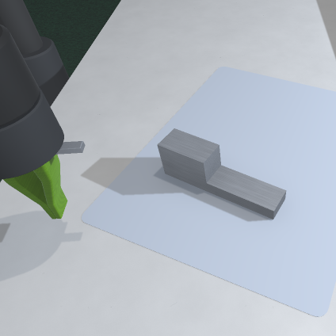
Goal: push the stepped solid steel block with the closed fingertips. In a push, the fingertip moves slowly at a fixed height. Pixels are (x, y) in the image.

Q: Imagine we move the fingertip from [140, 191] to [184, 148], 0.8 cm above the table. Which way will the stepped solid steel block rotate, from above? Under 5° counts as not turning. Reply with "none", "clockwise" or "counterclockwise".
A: clockwise
